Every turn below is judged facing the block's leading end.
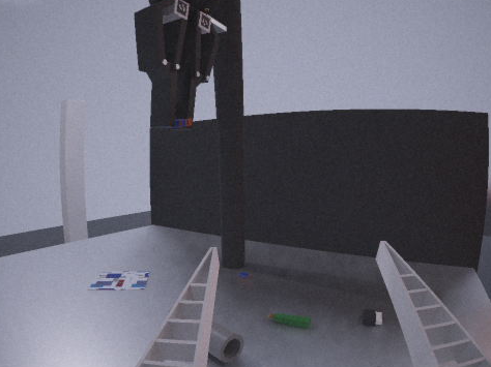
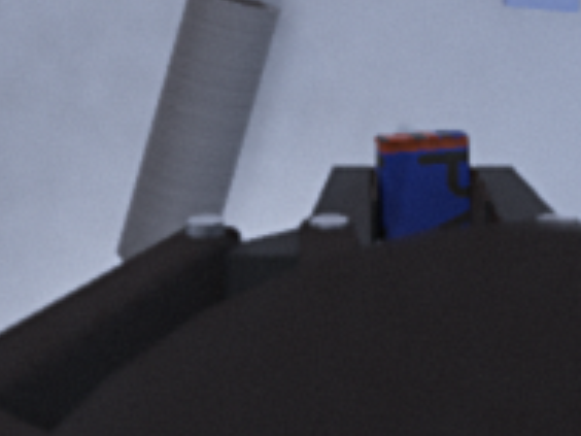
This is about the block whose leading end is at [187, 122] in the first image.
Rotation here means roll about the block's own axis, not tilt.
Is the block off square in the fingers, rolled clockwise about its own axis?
no
